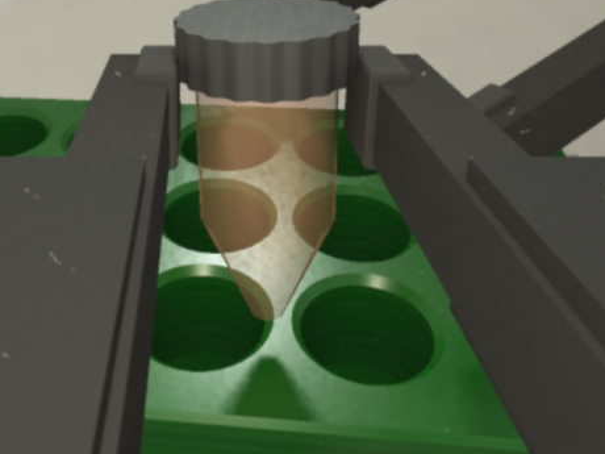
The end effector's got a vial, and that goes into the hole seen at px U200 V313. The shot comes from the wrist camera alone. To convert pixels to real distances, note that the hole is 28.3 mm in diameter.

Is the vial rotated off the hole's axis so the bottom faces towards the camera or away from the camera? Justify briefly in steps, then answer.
If it were straight, the vial would be seen about 46° from end-on
It's seen about 53° from end-on
Its top leans 53 - 46 = 7° away from the camera, so its bottom points towards the camera
Answer: towards
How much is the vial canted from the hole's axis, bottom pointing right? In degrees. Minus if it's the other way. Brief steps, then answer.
Bottom at (268, 310)
50 mm back along its center line: (266, 81)
If it were straight, that would be at (274, 95)
The difference has a component of 6.5 px left
At about 5.67 px/mm, that's 6.5 / 5.67 = 1.1 mm
Its top leans asin(1.1 / 50) = 1° that way, so its bottom points right
Answer: 1
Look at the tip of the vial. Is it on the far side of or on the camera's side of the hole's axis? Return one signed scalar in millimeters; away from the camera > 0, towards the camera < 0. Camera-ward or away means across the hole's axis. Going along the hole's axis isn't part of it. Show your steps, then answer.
Bottom at (268, 310), hole at (200, 313)
Gap along the axis ≈ 7.6 mm
Pushed straight in, it lands at (267, 337)
Its miss has a component of 23.1 px towards the camera
Scale that way ≈ 3.48 px/mm
Offset = 23.1 / 3.48 = 6.6 mm
Answer: -6.6
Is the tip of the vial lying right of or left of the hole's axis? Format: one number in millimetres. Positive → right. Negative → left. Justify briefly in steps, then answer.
Bottom at (268, 310), hole at (200, 313)
Gap along the axis ≈ 7.6 mm
Pushed straight in, it lands at (267, 337)
Its miss has a component of 66.8 px right
Scale that way ≈ 4.66 px/mm
Offset = 66.8 / 4.66 = 14.3 mm
Answer: 14.3
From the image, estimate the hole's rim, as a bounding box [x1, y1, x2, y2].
[136, 269, 264, 364]
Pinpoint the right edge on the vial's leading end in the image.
(283, 310)
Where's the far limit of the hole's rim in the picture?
(202, 269)
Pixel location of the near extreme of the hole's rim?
(197, 364)
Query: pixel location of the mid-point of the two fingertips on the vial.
(262, 88)
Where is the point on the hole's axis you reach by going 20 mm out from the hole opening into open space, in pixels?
(198, 241)
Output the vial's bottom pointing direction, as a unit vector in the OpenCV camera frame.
[0.04, 0.93, 0.36]
